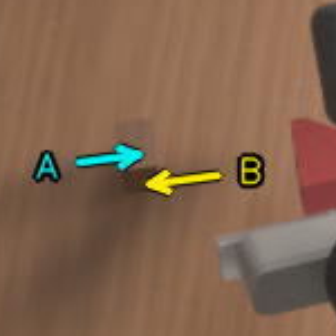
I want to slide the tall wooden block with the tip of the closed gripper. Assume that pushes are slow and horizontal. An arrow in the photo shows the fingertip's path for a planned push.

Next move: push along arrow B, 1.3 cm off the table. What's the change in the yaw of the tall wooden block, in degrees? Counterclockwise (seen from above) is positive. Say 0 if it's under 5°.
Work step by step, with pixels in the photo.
The push goes from (218, 175) to (149, 184).
In the photo, it goes mostly left.
The center of mass is at (137, 158). Projected to the push's height, it's at (138, 166).
The push's line passes below the center of mass.
Pushing left, below the center of mass, turns it clockwise.
Answer: -28
